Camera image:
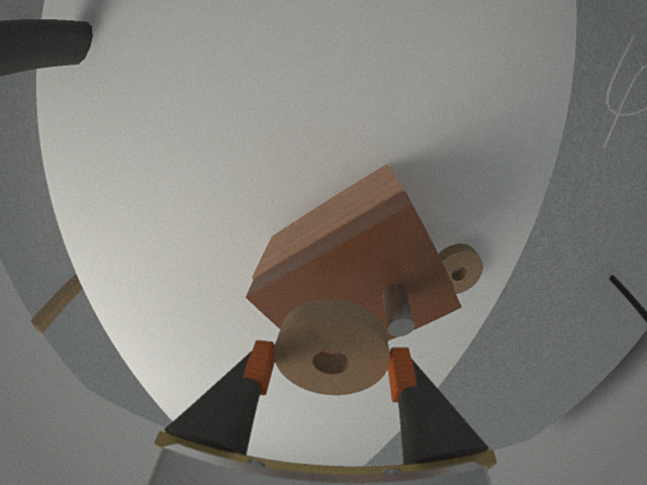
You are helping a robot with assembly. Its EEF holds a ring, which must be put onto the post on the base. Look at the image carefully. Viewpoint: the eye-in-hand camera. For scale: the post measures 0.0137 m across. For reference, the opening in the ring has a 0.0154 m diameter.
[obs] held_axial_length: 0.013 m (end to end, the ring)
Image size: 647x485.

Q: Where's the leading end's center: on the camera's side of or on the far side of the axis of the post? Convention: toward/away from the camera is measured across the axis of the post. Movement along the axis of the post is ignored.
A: camera's side

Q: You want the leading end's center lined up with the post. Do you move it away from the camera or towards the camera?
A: away

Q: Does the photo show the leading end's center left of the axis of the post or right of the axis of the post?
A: left

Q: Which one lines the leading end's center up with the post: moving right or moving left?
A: right

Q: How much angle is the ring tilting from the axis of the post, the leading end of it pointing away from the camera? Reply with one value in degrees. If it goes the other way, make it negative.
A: +7

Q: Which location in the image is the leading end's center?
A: (333, 342)

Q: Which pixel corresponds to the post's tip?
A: (401, 328)

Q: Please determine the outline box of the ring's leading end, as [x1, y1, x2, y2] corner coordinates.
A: [280, 298, 387, 375]

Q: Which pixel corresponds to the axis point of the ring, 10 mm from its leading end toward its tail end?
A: (331, 358)

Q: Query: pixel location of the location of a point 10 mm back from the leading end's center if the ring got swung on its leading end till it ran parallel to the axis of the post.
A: (332, 360)

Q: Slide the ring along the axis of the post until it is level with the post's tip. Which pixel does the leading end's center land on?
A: (334, 323)
